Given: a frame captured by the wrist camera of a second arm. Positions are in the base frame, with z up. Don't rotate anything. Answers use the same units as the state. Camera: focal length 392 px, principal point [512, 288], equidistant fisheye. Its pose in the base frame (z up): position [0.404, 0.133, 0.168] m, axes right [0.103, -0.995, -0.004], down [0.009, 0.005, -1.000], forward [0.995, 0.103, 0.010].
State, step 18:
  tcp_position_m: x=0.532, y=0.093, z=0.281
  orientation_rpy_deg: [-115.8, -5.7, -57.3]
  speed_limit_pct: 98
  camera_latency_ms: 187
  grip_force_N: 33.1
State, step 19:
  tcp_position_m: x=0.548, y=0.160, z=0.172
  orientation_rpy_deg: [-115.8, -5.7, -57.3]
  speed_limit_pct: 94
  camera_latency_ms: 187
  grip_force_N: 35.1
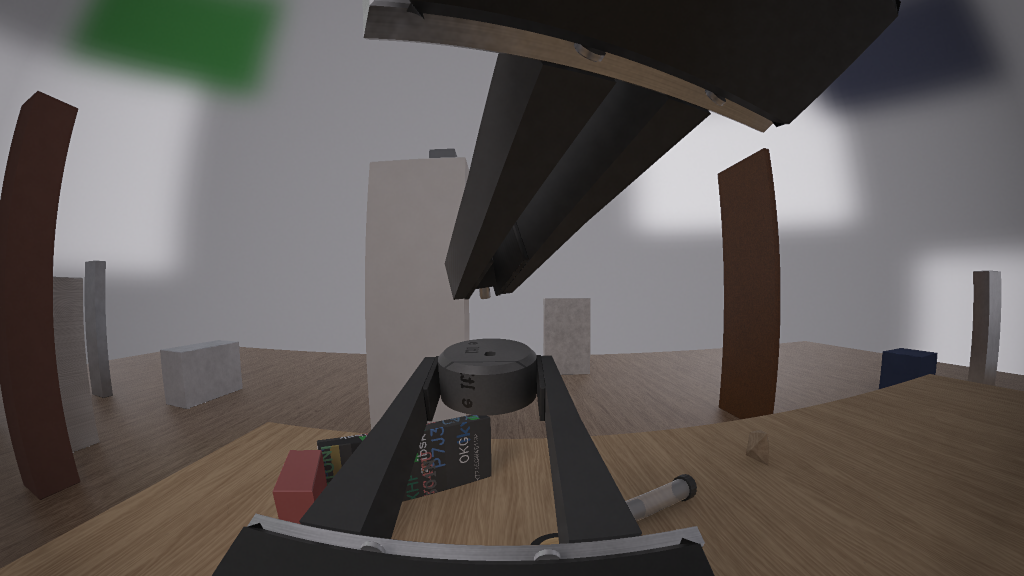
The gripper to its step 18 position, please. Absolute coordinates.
x=0.532, y=0.093, z=0.281
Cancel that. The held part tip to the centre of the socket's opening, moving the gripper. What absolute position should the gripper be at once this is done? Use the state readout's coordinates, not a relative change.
x=0.556, y=0.160, z=0.150
